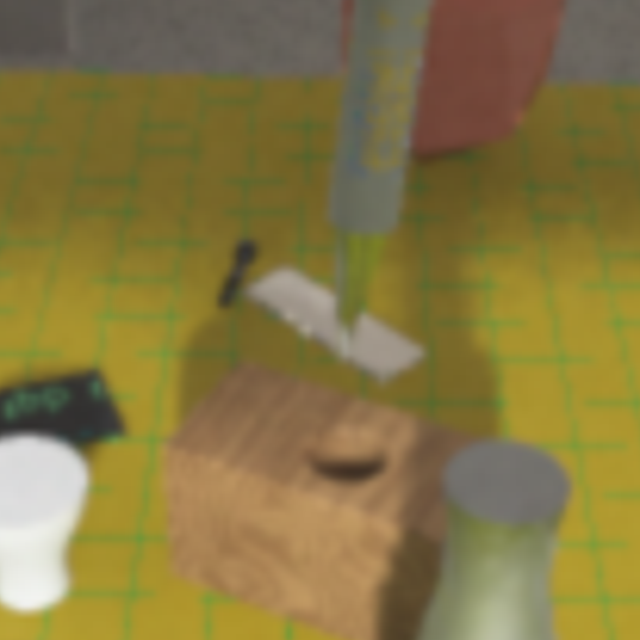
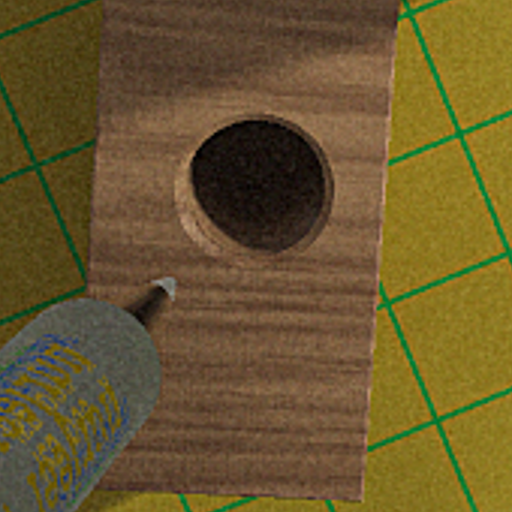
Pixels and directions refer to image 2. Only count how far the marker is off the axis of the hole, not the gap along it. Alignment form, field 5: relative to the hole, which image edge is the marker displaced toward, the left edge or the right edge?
Left edge

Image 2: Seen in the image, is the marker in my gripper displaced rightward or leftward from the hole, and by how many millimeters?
Leftward, 6 mm

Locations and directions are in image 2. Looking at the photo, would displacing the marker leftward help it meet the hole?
No

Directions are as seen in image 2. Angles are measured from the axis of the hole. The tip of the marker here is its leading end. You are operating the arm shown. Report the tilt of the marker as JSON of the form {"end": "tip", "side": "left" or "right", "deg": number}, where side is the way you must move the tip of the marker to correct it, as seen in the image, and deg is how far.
{"end": "tip", "side": "left", "deg": 8.2}

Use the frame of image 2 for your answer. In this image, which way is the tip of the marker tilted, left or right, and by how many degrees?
Right, 8.2 degrees

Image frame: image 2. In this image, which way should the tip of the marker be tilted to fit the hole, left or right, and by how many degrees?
Left, 8.2 degrees

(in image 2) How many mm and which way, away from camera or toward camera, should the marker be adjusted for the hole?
6 mm toward the camera.
